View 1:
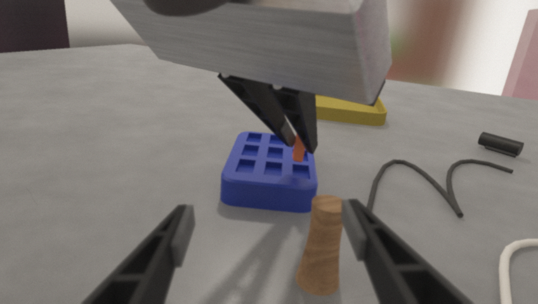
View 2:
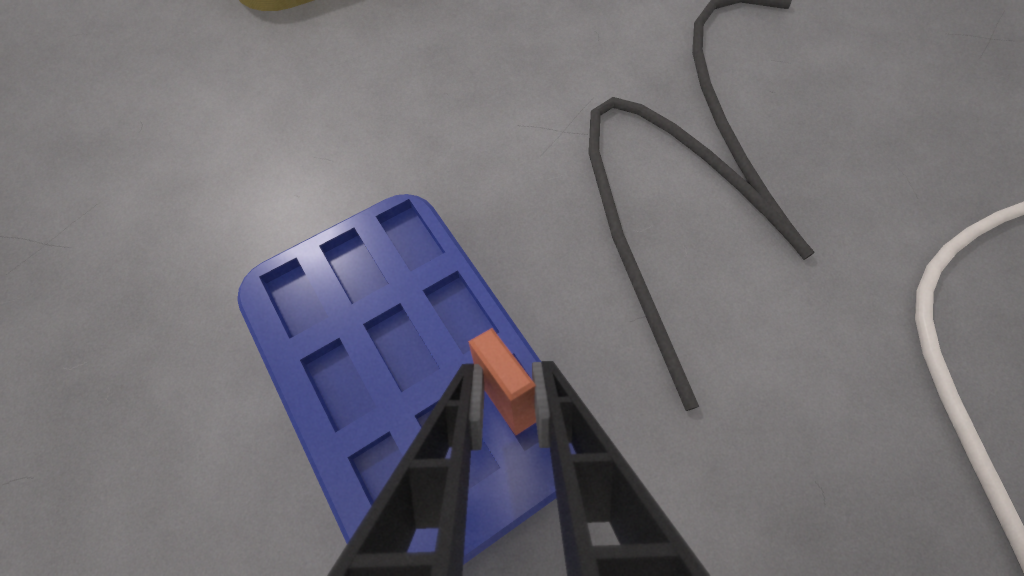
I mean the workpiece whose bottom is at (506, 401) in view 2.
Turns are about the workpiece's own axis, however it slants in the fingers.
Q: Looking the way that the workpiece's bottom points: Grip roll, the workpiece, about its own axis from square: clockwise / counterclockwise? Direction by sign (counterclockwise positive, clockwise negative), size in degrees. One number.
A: +31
